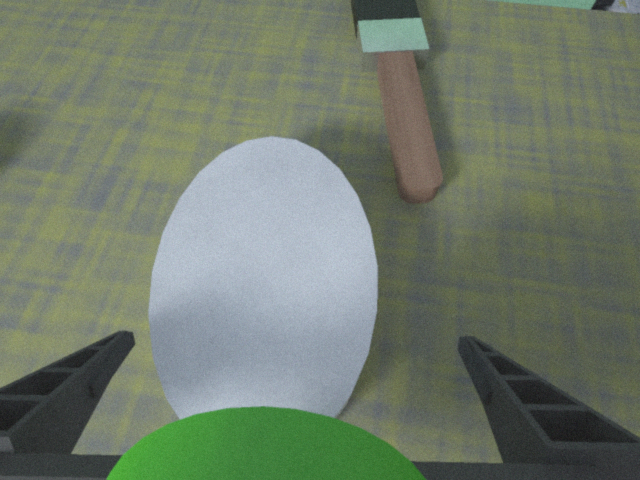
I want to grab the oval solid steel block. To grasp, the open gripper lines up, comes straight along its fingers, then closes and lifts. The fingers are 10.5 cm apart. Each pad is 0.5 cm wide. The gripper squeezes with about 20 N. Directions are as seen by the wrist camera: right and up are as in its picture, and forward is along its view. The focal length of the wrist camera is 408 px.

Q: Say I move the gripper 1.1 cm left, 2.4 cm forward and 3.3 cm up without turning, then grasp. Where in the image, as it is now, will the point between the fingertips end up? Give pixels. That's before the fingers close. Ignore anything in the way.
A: [270, 238]

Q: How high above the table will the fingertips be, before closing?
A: 2.2 cm

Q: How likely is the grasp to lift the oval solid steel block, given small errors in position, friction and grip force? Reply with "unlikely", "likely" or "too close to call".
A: too close to call

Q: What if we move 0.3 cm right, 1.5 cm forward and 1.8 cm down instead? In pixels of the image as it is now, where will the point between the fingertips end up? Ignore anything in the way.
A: [307, 378]

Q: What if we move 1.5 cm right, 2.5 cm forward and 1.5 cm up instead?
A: [338, 286]

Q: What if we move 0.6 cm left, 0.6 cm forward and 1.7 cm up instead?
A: [278, 285]

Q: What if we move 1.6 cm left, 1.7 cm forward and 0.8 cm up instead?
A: [253, 305]

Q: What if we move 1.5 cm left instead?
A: [249, 339]
